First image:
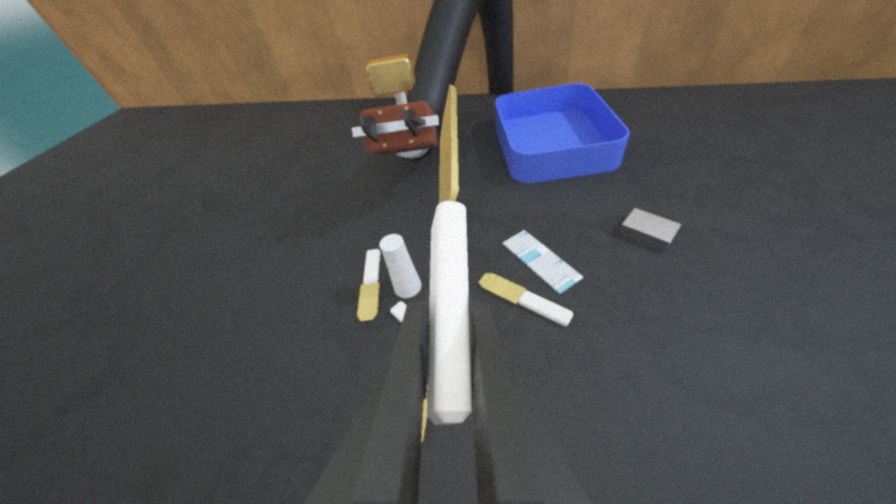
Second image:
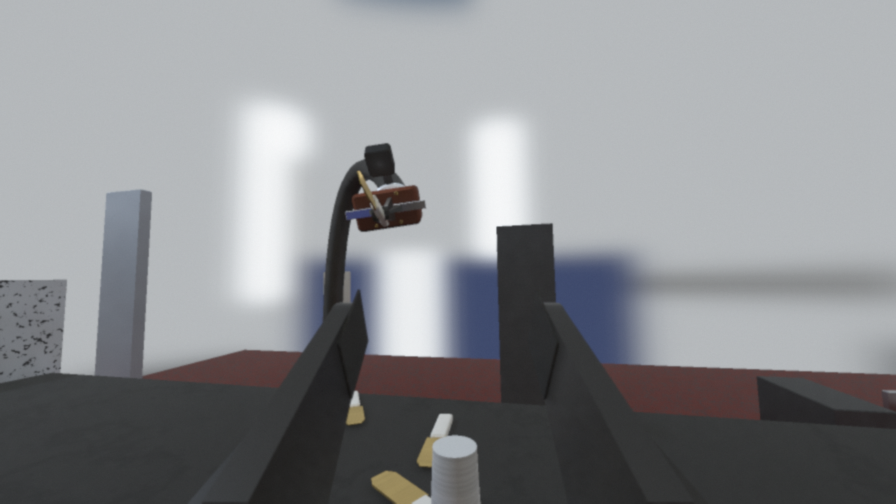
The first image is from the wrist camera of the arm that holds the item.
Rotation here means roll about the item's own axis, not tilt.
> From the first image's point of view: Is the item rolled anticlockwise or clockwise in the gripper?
Clockwise
